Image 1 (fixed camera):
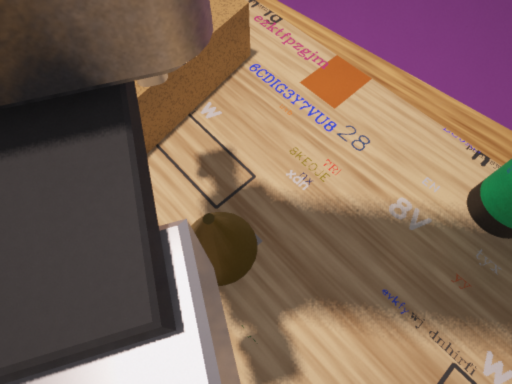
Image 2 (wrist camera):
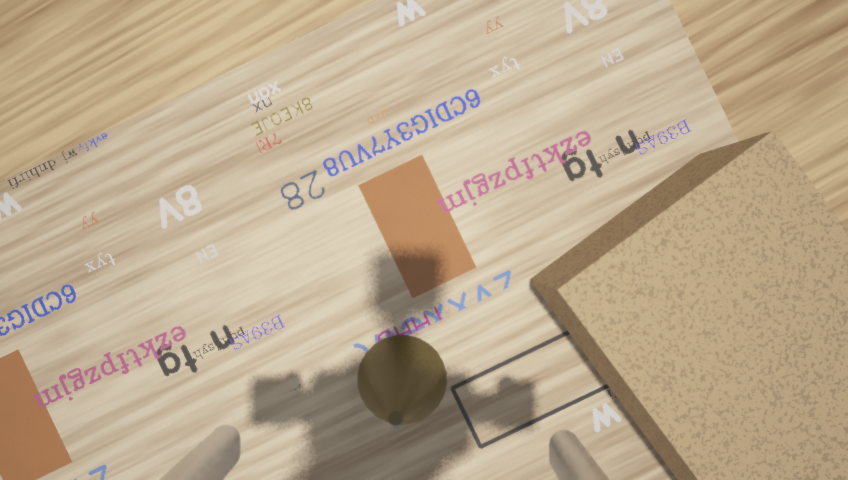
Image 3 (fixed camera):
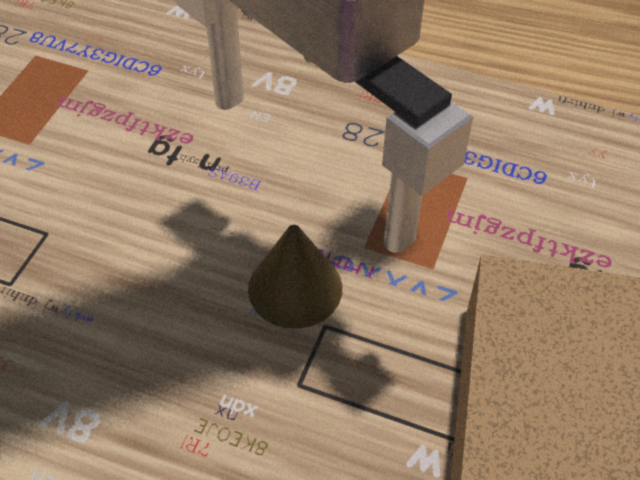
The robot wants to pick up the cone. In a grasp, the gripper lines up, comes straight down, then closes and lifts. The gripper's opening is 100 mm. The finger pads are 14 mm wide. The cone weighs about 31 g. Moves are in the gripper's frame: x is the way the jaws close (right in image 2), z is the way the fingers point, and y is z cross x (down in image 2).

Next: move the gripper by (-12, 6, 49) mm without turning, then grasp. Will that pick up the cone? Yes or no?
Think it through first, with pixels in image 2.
Open fingertips: (262, 405) and (488, 408)
Their height above the table: 40 mm
Way in: clear.
The fingers overlap it by 8 mm from their tips.
Width at the pads: 12 mm
Once gripped, the pads press on it about 25° from head-on.
Weight: about 31 g
Center of mass: (400, 388), 0 mm horizontally from the middle of where it's gripped
The pads can hold that.
Answer: Yes

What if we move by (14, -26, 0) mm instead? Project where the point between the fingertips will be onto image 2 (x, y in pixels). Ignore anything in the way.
(437, 369)

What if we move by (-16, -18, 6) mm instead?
(350, 385)
